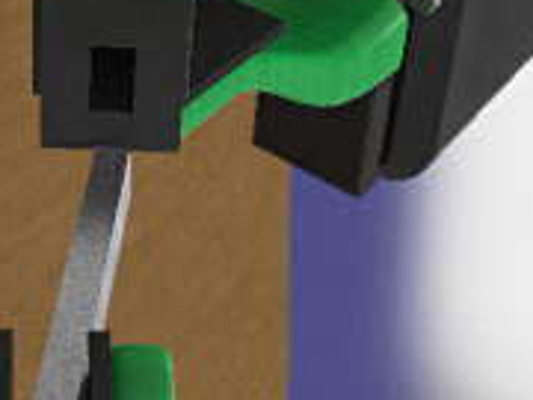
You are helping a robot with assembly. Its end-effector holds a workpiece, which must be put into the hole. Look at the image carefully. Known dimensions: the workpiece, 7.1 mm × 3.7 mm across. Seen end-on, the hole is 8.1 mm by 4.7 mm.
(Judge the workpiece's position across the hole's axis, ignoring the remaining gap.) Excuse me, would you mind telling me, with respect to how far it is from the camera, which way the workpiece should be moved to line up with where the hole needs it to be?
Nearer the camera

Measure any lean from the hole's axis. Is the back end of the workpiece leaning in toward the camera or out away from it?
away

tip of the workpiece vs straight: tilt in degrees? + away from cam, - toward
-6°

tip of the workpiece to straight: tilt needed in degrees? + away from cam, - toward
+6°

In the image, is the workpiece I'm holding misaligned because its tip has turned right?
Yes

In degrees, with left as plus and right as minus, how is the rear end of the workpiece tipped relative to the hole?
+9°
